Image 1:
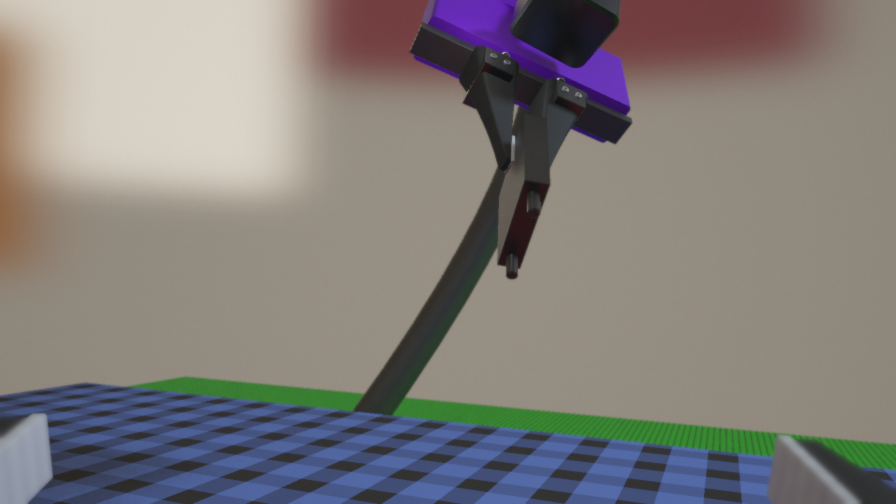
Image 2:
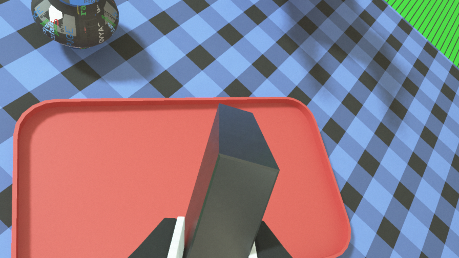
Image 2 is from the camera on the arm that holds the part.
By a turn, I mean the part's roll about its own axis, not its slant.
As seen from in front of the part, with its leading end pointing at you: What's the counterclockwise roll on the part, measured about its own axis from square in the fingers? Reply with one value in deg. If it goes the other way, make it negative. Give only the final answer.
14.2
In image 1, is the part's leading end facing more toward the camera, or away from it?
toward
